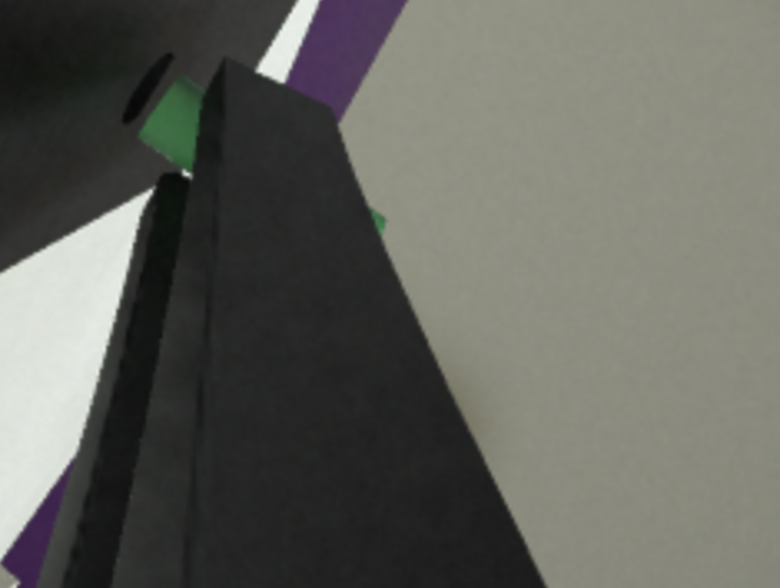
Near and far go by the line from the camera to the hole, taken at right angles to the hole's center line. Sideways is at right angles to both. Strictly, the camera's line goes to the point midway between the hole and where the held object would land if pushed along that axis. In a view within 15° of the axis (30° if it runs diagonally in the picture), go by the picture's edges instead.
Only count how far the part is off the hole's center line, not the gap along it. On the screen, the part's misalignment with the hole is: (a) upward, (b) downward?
(b) downward
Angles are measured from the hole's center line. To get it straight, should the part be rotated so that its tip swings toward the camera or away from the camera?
Away from the camera
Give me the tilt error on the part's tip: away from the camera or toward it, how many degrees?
Toward the camera, 10°
